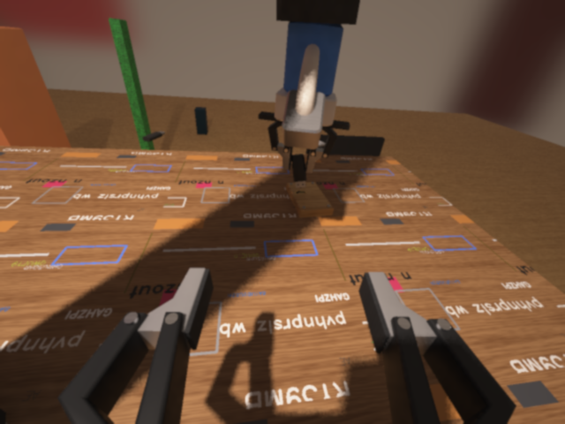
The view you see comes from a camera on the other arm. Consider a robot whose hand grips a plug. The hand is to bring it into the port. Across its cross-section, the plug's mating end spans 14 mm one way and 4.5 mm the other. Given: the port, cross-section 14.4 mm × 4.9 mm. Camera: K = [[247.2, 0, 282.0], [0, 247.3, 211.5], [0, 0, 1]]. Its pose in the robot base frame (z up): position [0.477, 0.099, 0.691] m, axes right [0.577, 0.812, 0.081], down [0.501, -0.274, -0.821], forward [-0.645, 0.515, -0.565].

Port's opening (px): [300, 192]
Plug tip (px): [300, 187]
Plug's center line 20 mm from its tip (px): [299, 173]
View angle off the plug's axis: 74 deg

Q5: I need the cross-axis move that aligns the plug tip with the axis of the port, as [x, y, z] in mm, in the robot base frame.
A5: [0.7, -0.2, 0.0]

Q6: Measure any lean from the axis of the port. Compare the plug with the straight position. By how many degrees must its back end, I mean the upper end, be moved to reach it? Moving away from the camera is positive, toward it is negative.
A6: -12°

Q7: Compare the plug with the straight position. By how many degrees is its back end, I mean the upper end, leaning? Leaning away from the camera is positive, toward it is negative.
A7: +12°

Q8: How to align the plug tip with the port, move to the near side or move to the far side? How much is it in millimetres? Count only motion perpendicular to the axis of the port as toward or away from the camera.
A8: Unclear from this view: probably between 3.0 mm to the near side and 9.0 mm to the far side. I'd look again from closer, or from another side.

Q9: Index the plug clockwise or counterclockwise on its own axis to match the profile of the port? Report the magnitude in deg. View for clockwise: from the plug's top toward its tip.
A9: Hard to tell from this view: somewhere between 3 deg clockwise and 43 deg counterclockwise. I'd look again from closer, or from another side.

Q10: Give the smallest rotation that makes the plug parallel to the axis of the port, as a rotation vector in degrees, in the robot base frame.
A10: [-2, 18, 0]

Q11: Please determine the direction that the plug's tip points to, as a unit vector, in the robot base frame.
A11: [0.31, 0.03, -0.95]

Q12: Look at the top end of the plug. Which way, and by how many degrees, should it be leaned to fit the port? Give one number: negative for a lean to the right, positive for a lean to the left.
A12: -13°

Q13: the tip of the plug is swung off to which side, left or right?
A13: right
